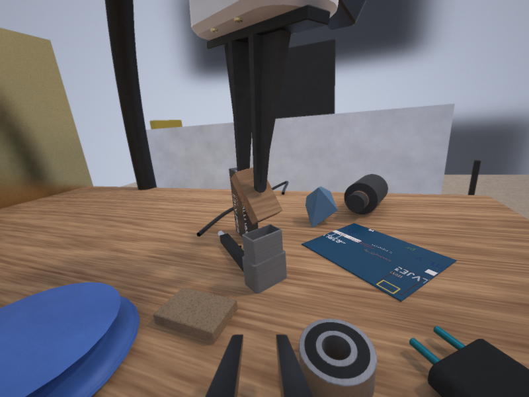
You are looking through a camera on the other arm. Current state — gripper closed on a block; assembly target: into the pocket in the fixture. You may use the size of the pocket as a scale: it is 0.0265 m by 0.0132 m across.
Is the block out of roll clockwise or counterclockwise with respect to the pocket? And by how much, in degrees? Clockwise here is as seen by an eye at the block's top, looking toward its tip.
clockwise, 2°

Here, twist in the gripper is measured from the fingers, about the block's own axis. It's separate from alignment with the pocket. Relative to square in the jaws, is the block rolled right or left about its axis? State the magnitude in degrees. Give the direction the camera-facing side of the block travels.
right, 3°

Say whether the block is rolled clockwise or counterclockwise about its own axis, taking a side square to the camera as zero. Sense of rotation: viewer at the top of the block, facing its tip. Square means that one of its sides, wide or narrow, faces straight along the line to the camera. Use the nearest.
counterclockwise

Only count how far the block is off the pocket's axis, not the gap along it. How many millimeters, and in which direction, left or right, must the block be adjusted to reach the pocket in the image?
5.7 mm, left

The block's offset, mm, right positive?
5.7 mm

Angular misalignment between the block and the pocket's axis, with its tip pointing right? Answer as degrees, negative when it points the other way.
21

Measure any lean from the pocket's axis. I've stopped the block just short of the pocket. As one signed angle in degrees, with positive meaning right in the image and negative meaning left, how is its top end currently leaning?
-21°

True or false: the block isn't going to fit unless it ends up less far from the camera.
True

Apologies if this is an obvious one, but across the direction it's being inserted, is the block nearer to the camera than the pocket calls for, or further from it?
further

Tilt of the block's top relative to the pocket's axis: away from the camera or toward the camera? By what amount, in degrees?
away, 26°

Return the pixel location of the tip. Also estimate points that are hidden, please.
(267, 217)

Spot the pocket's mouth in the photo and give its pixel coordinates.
(262, 231)

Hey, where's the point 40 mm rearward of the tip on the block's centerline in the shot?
(247, 176)

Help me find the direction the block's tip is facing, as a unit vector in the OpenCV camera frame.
[0.44, 0.89, -0.15]

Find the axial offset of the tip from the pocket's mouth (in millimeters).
5.6 mm

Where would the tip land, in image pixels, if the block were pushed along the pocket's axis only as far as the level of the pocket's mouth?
(268, 223)
